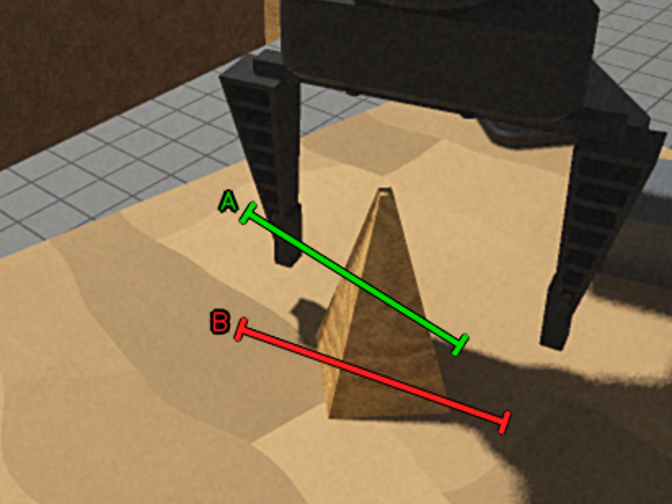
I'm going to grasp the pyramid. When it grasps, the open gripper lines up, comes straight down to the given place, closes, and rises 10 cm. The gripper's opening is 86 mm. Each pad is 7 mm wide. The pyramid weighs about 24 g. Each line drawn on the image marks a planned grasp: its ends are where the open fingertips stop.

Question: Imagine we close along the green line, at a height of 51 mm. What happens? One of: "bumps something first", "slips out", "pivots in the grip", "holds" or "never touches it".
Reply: never touches it
